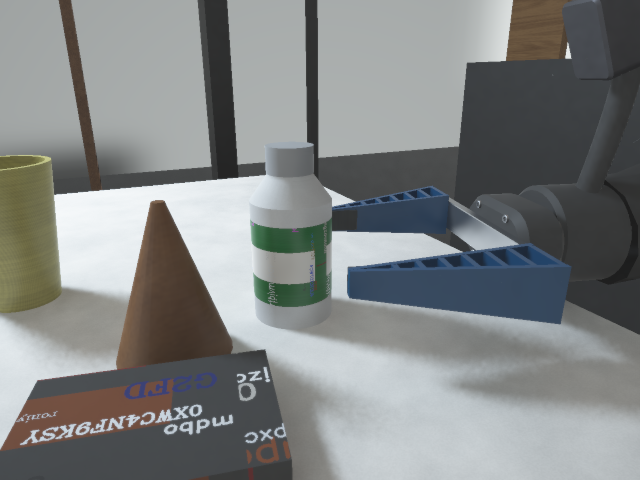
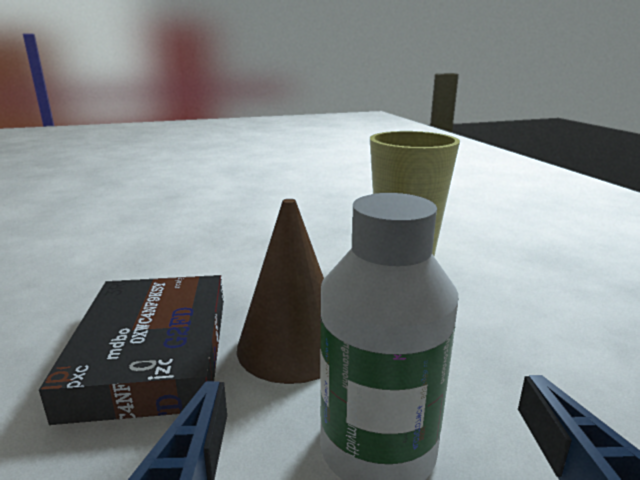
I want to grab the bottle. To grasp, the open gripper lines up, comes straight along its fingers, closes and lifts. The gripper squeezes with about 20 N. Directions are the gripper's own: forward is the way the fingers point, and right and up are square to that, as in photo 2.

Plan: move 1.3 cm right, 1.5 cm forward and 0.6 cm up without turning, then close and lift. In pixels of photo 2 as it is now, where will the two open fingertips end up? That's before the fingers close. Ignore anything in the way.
(266, 355) and (539, 350)

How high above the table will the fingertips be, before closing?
5.1 cm

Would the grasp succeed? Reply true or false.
true
